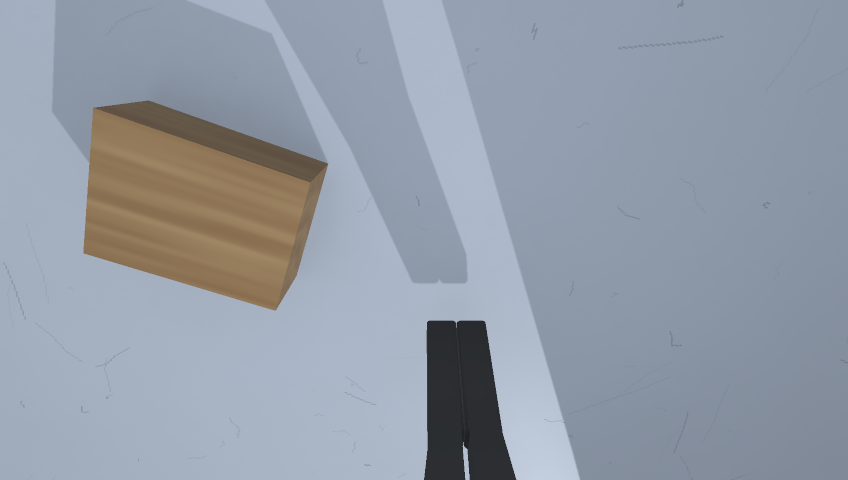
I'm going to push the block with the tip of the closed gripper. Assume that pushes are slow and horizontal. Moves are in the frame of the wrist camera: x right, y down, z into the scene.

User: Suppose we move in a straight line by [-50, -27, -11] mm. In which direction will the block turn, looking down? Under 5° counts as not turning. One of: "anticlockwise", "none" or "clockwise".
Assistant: none

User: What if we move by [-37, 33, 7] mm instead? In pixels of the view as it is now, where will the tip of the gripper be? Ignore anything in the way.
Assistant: [335, 431]

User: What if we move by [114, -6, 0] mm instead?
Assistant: [842, 308]
